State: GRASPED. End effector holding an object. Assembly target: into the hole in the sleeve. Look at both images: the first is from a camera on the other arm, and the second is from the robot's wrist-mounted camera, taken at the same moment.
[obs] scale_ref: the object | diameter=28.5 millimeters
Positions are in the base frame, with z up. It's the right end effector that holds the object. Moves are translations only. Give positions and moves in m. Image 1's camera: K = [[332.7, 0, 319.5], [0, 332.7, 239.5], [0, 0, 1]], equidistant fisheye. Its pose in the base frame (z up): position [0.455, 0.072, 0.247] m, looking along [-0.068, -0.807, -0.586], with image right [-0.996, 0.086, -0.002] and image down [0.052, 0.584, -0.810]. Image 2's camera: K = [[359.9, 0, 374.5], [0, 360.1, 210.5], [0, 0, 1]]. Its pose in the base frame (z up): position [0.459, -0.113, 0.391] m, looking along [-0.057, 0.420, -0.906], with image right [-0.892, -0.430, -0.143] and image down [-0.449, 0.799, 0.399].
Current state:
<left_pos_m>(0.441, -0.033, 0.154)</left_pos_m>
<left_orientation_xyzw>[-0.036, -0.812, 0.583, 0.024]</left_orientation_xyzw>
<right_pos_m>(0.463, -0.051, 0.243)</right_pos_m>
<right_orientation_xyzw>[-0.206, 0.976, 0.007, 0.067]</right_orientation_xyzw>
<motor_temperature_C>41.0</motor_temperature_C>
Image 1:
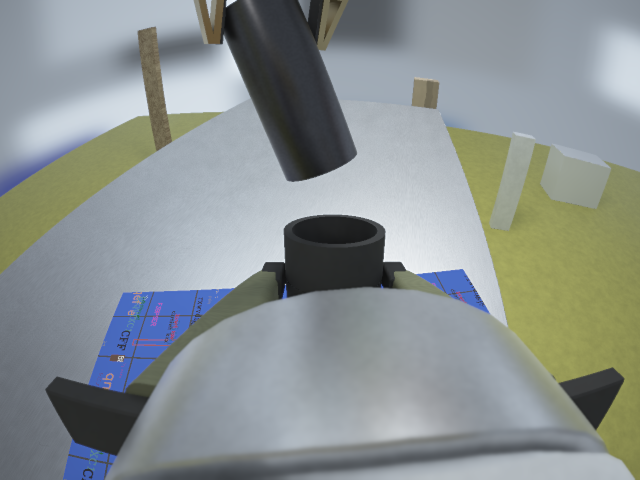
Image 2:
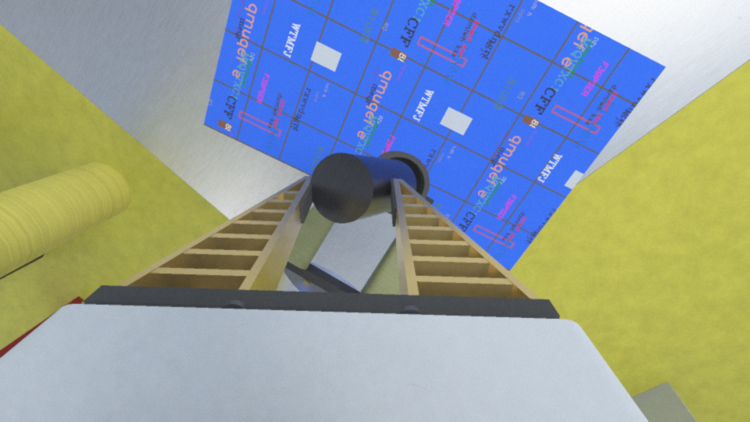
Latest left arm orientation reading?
[-0.036, -0.812, 0.583, 0.024]
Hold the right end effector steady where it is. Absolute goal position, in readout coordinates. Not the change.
(0.463, -0.051, 0.243)
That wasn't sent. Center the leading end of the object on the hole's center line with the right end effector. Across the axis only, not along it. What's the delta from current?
(-0.005, 0.000, 0.000)
